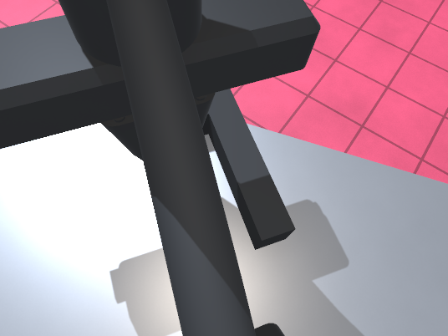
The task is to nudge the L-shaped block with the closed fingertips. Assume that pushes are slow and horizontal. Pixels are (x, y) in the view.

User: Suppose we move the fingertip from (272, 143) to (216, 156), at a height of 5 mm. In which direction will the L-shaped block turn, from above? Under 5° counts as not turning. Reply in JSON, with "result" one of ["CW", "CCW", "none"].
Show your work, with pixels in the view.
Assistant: In the view, it goes mostly left.
The center of mass is at (220, 149). Projected to the push's height, it's at (219, 155).
The push's line passes through the center of mass.
Pushing left, through the center of mass, slides it with almost no turn.
Answer: {"result": "none"}
